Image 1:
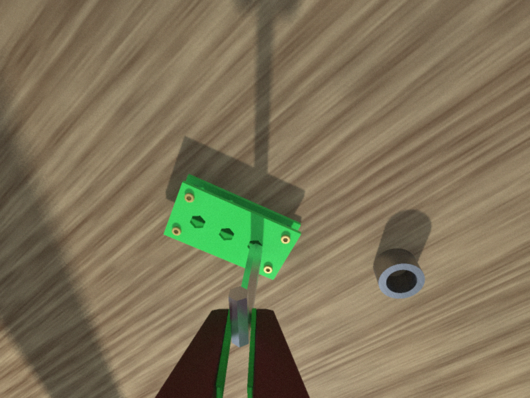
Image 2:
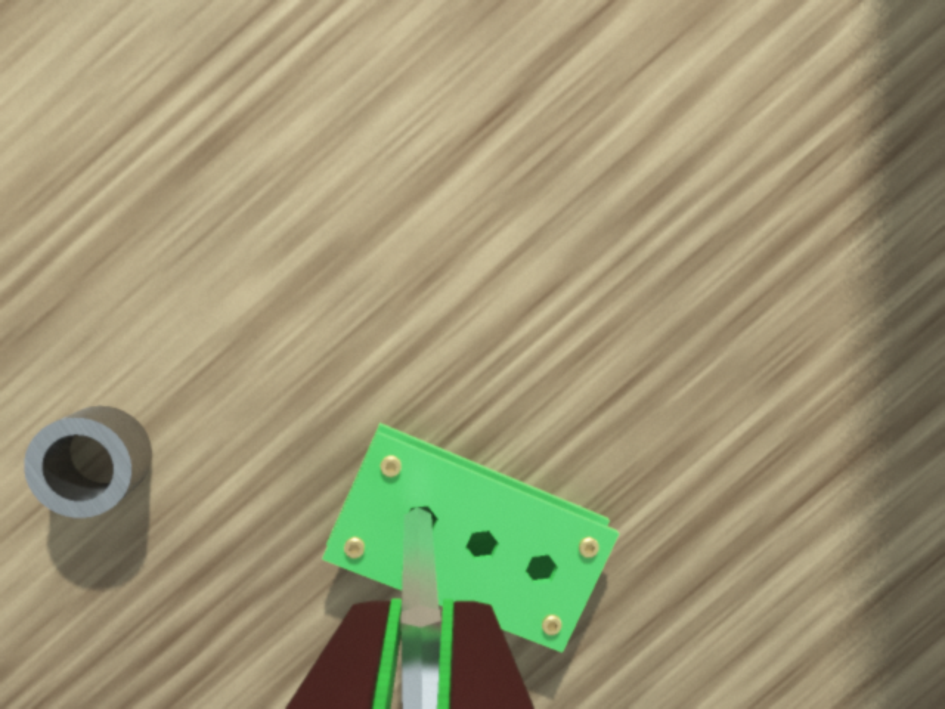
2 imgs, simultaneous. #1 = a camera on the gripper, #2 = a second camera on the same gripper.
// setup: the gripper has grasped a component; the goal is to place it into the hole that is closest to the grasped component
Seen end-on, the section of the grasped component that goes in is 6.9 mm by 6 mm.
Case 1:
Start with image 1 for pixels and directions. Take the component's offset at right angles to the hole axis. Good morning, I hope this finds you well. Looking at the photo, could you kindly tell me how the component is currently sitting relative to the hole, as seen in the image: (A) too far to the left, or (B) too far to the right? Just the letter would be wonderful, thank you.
B
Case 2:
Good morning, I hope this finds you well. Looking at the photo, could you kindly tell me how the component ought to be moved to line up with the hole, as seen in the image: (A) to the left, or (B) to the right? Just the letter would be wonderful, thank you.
A
